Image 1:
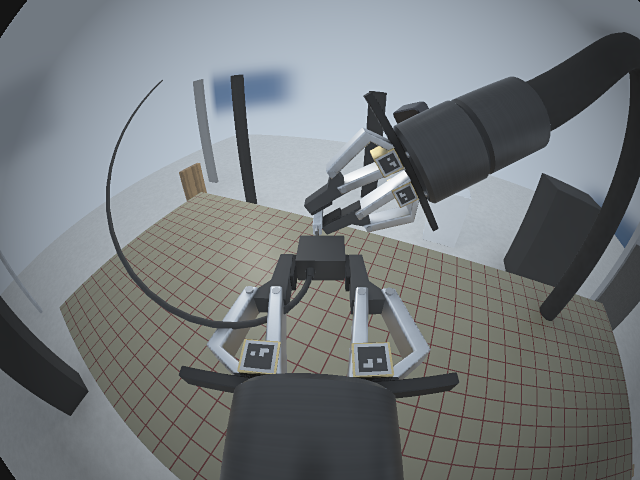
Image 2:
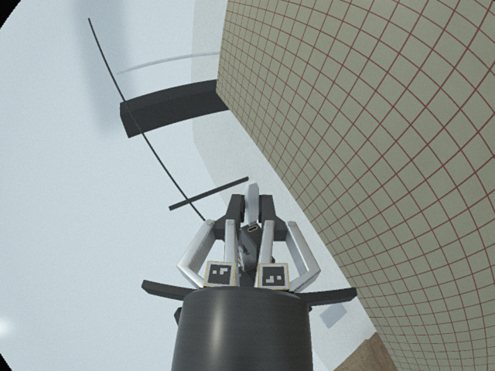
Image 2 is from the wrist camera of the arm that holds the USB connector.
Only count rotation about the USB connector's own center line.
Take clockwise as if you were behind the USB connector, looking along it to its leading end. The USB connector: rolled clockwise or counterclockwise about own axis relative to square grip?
Counterclockwise
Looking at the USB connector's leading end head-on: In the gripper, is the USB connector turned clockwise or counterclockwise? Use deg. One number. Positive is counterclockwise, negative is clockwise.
-31
